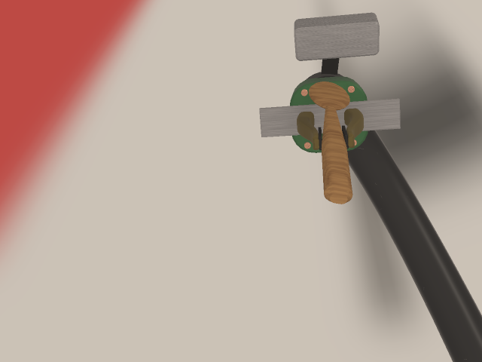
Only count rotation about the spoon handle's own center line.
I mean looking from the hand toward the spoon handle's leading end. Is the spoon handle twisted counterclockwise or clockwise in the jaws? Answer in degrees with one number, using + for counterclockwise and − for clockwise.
+14
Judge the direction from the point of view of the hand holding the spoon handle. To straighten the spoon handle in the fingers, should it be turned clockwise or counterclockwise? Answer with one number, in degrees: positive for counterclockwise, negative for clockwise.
-14
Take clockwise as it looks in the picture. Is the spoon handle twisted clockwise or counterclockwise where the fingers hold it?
Clockwise
